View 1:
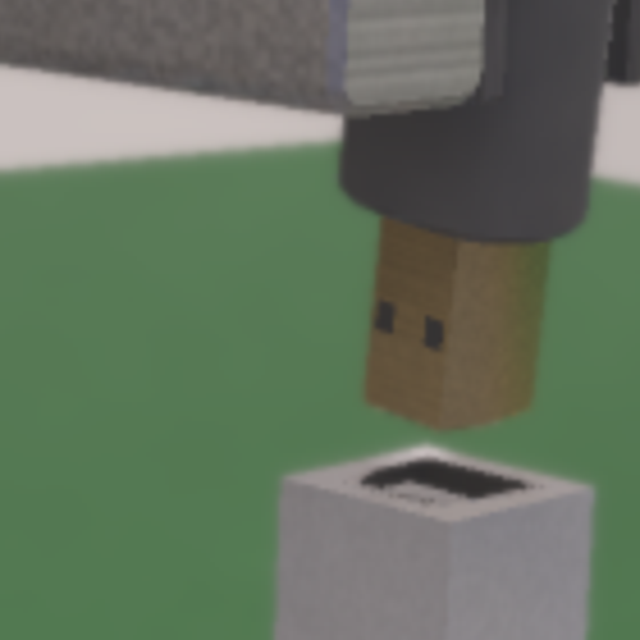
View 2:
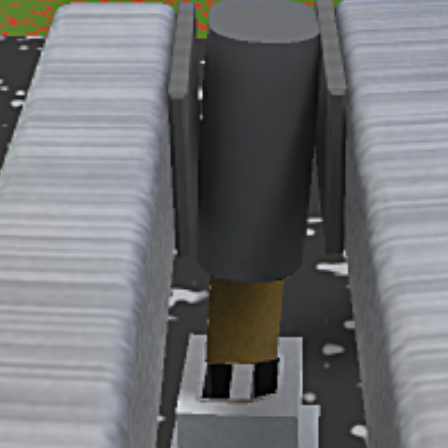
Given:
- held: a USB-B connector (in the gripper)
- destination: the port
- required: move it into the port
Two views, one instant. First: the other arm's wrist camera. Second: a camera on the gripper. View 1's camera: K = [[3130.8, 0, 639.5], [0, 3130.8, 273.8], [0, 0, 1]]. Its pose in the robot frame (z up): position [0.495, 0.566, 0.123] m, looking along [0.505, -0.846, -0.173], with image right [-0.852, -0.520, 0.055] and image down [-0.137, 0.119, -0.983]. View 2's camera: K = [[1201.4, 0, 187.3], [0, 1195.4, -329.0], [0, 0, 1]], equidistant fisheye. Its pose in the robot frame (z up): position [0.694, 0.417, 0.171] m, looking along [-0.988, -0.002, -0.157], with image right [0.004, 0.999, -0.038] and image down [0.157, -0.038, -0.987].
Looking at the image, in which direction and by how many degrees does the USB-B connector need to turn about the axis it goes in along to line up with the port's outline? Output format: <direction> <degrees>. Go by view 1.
clockwise 4

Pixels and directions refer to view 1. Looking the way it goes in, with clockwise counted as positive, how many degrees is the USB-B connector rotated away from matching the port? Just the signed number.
-4

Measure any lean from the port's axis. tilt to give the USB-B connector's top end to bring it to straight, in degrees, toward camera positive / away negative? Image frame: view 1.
-8°

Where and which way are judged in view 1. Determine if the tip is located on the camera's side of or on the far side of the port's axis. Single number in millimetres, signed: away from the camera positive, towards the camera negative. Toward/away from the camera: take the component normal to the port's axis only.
0

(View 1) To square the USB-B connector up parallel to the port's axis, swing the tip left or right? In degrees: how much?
Right, 3°

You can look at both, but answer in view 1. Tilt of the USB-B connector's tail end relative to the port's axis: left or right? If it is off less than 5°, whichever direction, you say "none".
none
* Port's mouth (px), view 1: (438, 482)
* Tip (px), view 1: (439, 405)
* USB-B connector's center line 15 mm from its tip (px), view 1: (466, 157)
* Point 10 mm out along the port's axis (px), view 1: (445, 313)
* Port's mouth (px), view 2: (241, 374)
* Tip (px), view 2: (241, 345)
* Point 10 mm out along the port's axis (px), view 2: (240, 306)
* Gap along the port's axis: 5 mm
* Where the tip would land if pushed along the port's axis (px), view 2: (241, 375)
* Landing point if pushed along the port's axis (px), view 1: (435, 481)
